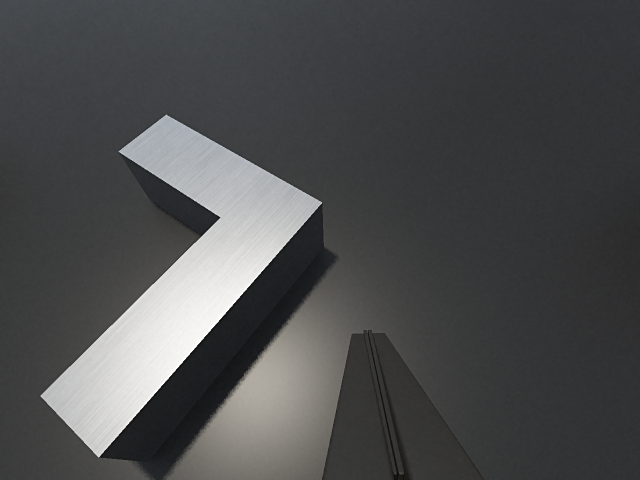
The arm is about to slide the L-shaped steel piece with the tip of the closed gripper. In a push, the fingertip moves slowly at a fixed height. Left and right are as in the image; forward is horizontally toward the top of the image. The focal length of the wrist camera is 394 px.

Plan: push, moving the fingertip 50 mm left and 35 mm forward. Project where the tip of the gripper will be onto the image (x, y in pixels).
(197, 243)

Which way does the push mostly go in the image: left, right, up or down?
left

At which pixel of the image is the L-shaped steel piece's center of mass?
(208, 257)

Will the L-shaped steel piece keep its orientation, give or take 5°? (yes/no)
yes
